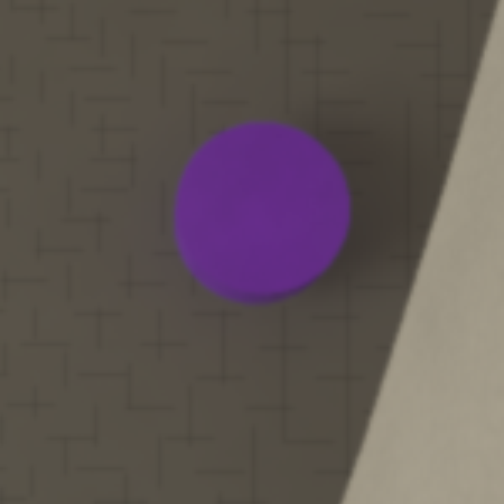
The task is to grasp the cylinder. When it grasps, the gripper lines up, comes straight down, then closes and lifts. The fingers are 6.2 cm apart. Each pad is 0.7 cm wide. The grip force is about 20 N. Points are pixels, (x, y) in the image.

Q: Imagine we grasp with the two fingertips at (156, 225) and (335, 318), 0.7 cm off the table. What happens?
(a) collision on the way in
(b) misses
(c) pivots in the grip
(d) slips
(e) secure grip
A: e
